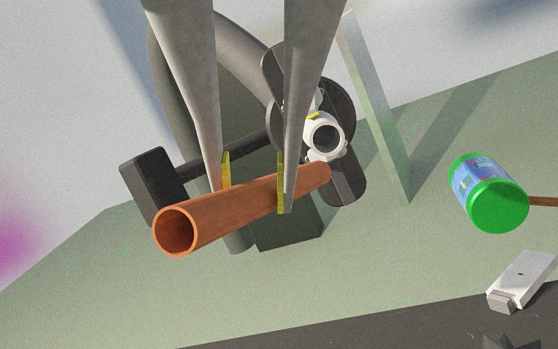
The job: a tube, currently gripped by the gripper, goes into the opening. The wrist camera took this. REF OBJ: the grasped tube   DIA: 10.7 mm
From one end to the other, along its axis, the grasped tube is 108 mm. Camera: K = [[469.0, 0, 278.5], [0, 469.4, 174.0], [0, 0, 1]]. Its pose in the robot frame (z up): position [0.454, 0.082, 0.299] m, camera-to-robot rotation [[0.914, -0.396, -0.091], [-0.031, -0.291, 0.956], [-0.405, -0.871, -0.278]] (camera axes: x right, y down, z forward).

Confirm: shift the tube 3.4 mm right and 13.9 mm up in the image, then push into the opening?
No. Swing the tube's rear end 18.9° right and 2.5° down in the image, pivoting on its leading end. Then make that move, and slide it straight in.
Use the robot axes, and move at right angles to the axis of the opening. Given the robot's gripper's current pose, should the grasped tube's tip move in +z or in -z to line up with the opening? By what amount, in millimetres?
11.2 mm +z
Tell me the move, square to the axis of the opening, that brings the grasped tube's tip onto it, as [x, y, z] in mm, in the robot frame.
[8.7, 1.6, 11.2]
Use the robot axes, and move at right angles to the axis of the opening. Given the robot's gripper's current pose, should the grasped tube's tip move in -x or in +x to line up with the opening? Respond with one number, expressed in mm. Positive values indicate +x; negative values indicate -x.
+8.7
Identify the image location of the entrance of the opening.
(327, 139)
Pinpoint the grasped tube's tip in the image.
(318, 173)
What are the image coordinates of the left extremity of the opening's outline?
(312, 139)
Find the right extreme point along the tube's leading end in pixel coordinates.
(331, 173)
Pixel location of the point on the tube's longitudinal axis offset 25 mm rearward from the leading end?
(300, 180)
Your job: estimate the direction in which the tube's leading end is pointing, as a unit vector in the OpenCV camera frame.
[0.35, -0.11, 0.93]
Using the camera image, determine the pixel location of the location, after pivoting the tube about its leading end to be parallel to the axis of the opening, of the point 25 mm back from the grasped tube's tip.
(322, 184)
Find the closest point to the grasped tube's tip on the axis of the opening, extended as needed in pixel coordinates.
(327, 139)
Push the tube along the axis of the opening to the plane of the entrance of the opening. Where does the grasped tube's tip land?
(318, 171)
